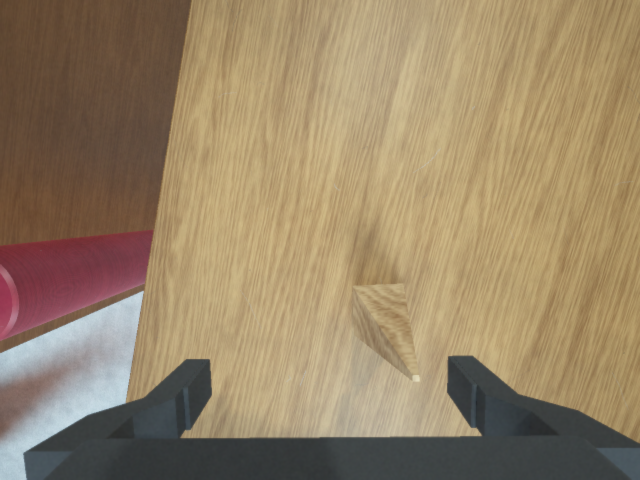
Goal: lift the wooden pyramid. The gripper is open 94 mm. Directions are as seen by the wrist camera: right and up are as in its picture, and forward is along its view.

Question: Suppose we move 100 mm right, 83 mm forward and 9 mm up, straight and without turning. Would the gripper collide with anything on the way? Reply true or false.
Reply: false

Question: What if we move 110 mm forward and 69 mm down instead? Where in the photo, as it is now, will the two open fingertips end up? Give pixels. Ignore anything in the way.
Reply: (264, 398) and (384, 397)

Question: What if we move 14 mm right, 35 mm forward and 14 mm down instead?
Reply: (264, 372) and (445, 369)

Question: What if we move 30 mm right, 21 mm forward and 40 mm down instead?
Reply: (291, 440) and (492, 439)

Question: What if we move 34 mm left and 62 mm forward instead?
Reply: (194, 329) and (347, 327)

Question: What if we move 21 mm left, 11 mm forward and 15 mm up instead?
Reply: (172, 331) and (386, 328)

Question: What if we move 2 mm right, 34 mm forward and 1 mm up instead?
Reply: (240, 344) and (422, 342)

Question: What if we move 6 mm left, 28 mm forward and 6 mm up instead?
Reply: (220, 338) and (409, 336)

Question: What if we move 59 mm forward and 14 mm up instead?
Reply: (247, 307) and (403, 305)
